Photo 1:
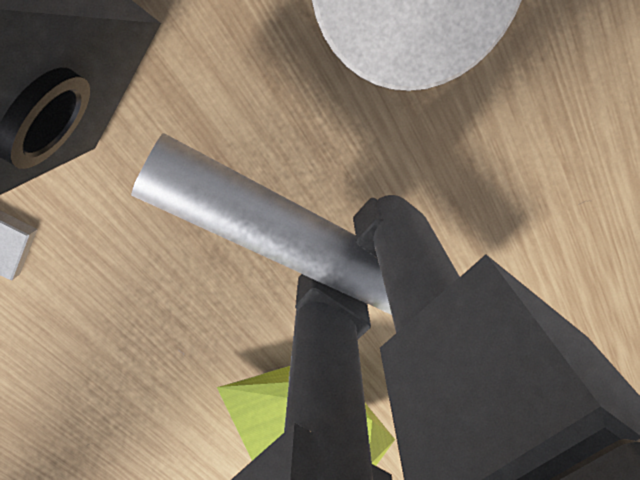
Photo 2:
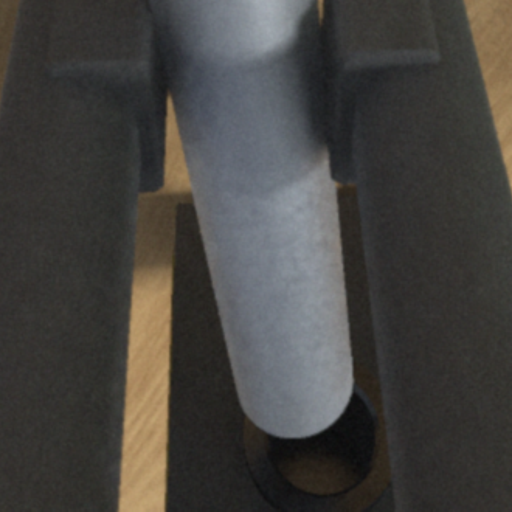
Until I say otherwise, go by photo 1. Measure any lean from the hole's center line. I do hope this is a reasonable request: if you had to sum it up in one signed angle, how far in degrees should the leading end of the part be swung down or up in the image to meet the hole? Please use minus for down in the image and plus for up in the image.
+8°
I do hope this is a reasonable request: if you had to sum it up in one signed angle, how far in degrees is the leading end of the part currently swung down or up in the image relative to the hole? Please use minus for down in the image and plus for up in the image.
-8°
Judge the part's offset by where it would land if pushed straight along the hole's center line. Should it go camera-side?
No.
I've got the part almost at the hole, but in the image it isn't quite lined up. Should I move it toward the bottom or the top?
bottom
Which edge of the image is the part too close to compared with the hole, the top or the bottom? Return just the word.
top
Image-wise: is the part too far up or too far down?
Too far up
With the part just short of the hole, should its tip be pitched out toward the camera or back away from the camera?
Back away from the camera
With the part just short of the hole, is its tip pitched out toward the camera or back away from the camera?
Out toward the camera
